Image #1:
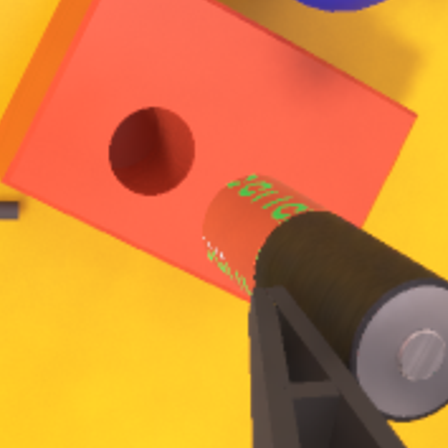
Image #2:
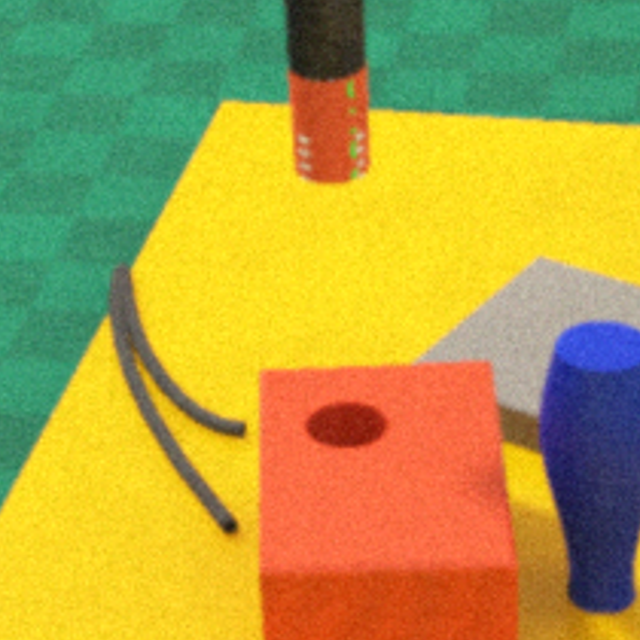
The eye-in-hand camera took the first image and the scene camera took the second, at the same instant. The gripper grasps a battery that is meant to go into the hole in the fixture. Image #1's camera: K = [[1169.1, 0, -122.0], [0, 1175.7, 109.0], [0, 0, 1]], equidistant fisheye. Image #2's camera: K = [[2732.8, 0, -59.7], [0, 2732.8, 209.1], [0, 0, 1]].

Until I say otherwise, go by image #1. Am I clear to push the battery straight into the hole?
Yes. It's lined up and straight, so guide it straight in.
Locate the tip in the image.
(252, 227)
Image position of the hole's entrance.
(152, 151)
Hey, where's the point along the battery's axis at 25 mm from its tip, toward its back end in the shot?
(304, 265)
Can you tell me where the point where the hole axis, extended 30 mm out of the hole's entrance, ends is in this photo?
(185, 176)
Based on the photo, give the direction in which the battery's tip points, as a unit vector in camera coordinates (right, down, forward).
[-0.01, -0.14, 0.99]
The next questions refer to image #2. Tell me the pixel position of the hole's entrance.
(346, 425)
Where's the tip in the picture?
(332, 167)
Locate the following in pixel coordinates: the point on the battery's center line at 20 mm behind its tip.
(328, 93)
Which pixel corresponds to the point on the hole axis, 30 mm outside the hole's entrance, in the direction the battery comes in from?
(341, 324)
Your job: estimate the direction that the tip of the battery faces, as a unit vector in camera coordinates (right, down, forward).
[0.12, 0.86, 0.49]
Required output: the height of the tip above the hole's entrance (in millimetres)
74.8
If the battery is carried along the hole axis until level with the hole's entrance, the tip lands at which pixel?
(345, 425)
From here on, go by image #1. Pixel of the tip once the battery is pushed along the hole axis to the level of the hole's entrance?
(152, 153)
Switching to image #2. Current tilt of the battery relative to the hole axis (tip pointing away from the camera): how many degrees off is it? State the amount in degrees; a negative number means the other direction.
0
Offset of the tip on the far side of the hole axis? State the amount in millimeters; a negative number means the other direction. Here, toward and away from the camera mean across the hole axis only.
-0.2
